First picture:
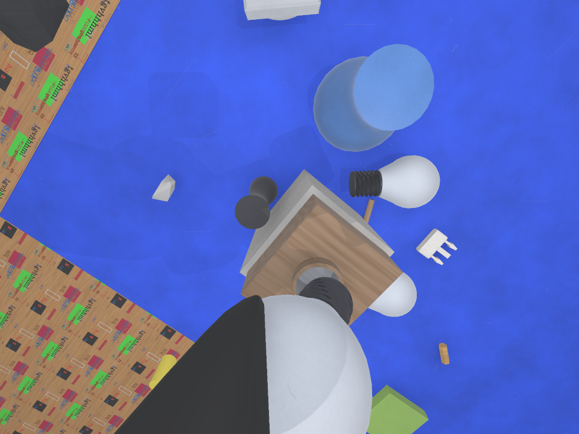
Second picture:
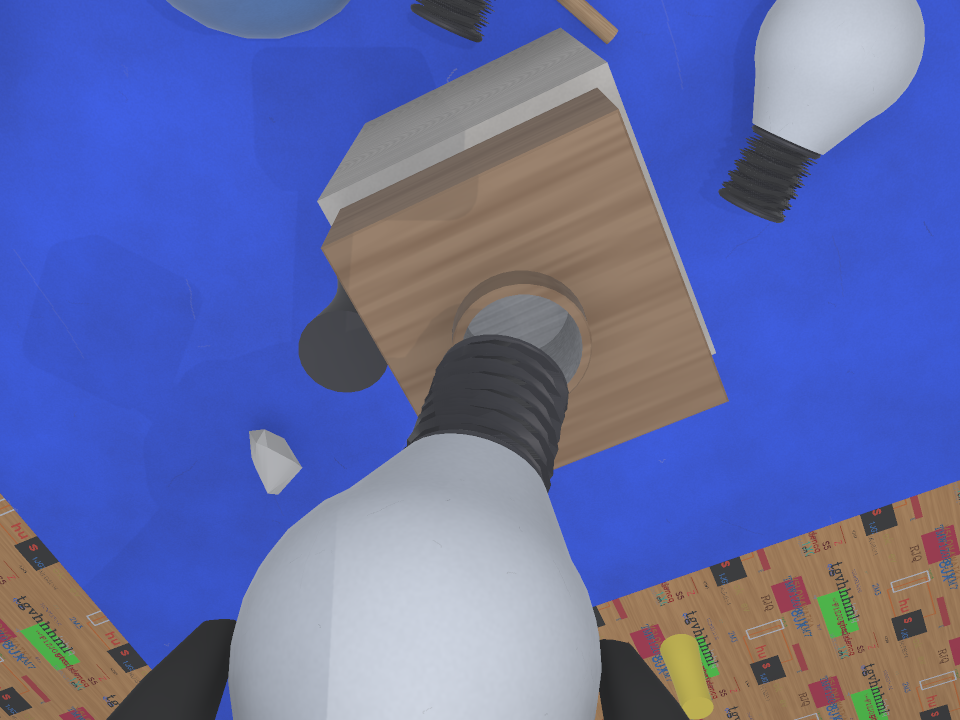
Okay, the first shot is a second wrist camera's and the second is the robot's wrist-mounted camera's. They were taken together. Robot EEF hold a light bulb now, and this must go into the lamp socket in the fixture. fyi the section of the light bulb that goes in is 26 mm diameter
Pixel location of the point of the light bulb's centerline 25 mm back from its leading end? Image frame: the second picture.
[472, 483]
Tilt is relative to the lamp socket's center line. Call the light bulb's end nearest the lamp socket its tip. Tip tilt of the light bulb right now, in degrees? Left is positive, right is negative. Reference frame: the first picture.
-19°
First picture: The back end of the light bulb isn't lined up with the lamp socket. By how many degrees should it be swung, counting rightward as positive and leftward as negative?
+19°
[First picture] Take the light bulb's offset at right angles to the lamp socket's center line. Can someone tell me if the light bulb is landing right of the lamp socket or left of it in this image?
It's landing right of it.
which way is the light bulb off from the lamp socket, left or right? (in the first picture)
right
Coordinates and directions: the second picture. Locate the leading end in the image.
[503, 382]
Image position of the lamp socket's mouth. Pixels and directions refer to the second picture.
[522, 350]
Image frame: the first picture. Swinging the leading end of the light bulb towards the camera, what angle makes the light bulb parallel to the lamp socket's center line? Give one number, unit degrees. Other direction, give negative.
11
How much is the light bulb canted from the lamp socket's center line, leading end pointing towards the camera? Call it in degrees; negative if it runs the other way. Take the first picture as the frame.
-11
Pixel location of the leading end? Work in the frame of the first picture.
[327, 300]
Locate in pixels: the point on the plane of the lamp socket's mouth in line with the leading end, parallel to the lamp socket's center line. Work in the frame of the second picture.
[499, 331]
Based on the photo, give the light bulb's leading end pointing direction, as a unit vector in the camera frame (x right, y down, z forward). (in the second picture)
[0.23, -0.65, 0.72]
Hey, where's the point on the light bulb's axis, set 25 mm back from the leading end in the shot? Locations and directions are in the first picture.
[313, 326]
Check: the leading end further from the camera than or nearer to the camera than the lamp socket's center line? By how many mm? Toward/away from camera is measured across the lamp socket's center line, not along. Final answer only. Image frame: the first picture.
6 mm nearer
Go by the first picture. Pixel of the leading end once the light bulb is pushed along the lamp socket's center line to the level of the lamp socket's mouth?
[321, 277]
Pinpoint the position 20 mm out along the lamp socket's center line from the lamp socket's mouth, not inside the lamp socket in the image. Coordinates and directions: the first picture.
[322, 307]
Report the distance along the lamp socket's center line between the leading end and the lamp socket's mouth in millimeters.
24 mm
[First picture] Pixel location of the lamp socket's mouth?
[318, 287]
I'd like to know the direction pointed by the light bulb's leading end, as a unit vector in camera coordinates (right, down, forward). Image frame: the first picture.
[0.35, -0.15, 0.92]
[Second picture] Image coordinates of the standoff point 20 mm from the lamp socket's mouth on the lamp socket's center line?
[528, 394]
